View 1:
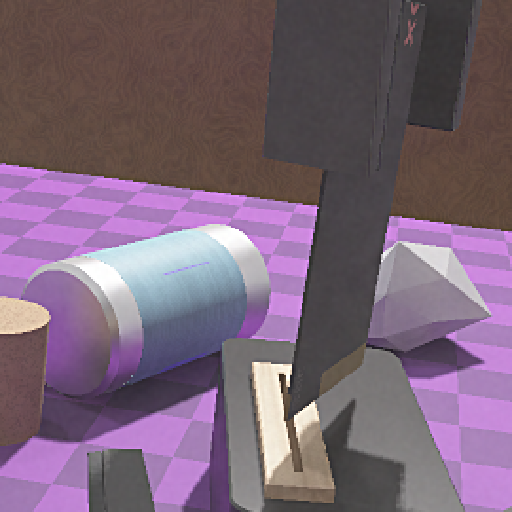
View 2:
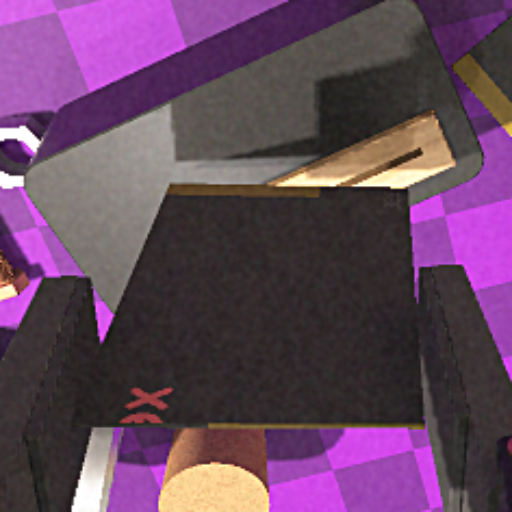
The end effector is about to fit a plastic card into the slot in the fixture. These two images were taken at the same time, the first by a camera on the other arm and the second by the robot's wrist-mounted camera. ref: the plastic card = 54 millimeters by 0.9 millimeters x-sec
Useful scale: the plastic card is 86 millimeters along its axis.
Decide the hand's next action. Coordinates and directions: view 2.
Tilt the plastic card's rear end 5° to the right, pivoting on its tip. Twist it 25° anticlockwise, as seen from its rear end. Move the plastic card 6 mm to the right and 6 mm away from the viewer. Then slide it straight in.
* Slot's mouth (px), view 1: (289, 417)
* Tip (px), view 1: (326, 391)
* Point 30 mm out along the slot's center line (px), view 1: (305, 293)
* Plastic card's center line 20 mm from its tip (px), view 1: (340, 307)
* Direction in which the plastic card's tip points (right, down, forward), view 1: [-0.13, 0.93, 0.34]
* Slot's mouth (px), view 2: (316, 198)
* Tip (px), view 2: (289, 186)
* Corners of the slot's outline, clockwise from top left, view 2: (211, 240), (419, 148), (422, 155), (215, 246)
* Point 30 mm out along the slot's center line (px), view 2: (321, 260)
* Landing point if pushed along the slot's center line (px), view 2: (289, 175)
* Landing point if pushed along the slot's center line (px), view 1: (322, 415)
